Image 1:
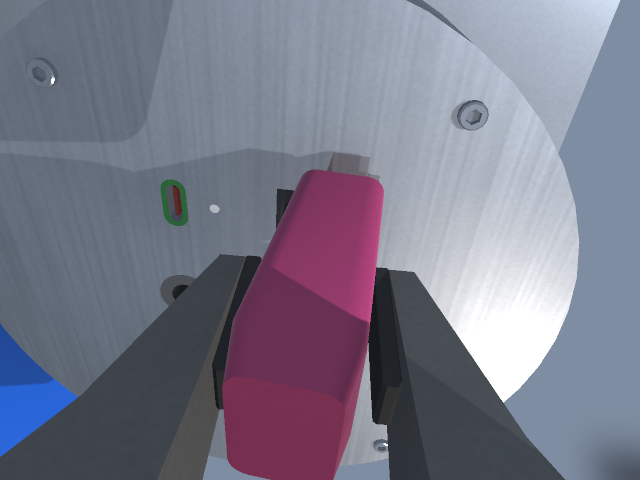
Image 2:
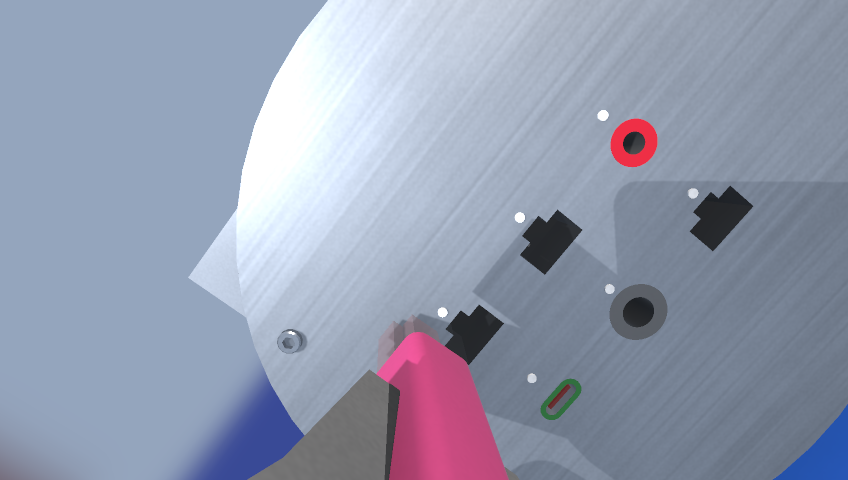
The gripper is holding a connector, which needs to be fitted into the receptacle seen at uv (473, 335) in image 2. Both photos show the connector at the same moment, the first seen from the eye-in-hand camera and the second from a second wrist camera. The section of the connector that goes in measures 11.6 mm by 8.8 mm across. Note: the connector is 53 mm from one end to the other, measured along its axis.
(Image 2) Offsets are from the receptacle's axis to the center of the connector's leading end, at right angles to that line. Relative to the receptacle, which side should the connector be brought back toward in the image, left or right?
Right
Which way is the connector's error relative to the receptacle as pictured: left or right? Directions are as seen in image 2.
Left
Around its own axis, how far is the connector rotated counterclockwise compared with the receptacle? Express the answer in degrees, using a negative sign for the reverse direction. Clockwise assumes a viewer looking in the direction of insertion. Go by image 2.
0.0
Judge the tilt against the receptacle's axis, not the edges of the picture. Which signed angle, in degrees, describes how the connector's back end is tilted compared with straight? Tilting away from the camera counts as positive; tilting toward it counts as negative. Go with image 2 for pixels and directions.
+3.7°
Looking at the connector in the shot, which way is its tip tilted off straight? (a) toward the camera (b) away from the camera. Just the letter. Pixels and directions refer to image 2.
a
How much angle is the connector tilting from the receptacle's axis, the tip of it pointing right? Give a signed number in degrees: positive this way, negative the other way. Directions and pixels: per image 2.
-3.6
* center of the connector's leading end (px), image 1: (348, 182)
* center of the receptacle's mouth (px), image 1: (292, 216)
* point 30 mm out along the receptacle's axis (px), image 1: (266, 320)
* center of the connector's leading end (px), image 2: (407, 343)
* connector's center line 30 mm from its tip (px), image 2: (417, 450)
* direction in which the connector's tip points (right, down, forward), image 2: [-0.09, -0.22, 0.97]
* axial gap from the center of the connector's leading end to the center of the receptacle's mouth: 1 mm
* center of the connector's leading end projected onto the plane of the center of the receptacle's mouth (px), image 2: (407, 340)
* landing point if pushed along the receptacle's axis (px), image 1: (348, 179)
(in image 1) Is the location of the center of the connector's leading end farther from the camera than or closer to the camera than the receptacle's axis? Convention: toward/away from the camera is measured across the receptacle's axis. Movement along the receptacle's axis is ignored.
closer
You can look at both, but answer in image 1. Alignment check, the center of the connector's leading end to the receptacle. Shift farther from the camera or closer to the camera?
farther
